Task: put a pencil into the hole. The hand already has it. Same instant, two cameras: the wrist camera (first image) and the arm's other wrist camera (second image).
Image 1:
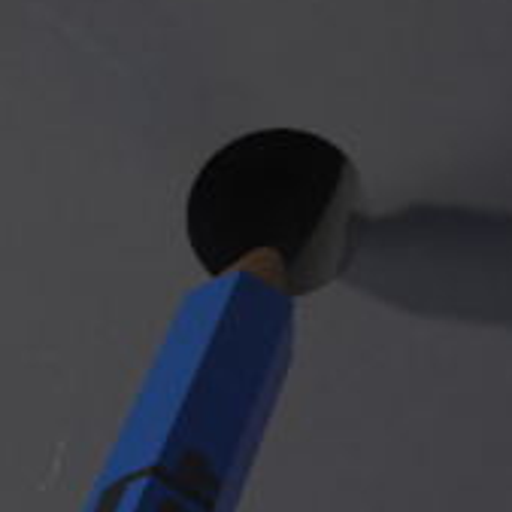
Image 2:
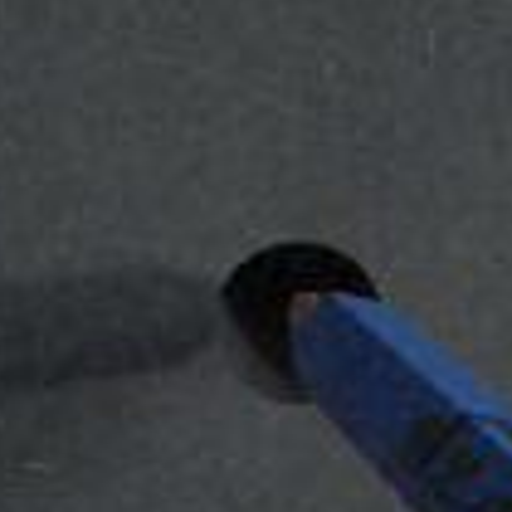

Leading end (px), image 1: (274, 244)
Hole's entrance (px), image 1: (277, 215)
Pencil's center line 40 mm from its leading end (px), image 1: (176, 475)
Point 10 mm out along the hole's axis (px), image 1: (288, 268)
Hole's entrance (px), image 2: (298, 323)
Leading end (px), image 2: (293, 297)
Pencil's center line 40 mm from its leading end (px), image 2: (443, 441)
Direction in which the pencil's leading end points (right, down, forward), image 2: [-0.24, -0.18, 0.95]
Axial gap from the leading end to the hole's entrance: 0.2 mm
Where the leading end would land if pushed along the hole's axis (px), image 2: (293, 297)
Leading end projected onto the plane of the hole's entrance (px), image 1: (274, 243)
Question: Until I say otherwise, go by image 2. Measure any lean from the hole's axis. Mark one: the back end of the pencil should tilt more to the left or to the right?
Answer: left
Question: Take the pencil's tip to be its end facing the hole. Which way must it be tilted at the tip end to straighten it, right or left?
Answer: right
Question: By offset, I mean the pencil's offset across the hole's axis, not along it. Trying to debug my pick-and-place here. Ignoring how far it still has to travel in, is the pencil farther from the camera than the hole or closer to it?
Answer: Closer
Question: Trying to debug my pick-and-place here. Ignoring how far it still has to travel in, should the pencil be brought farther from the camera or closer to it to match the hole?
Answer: Farther
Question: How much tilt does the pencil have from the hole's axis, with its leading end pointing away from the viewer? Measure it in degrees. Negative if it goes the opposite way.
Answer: 2
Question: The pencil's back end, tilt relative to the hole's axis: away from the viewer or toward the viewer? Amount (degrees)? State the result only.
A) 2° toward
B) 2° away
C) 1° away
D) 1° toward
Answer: A
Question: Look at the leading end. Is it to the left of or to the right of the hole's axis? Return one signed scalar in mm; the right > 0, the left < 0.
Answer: -0.3
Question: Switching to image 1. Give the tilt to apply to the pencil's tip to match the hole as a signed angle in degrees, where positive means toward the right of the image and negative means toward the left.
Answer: -13°
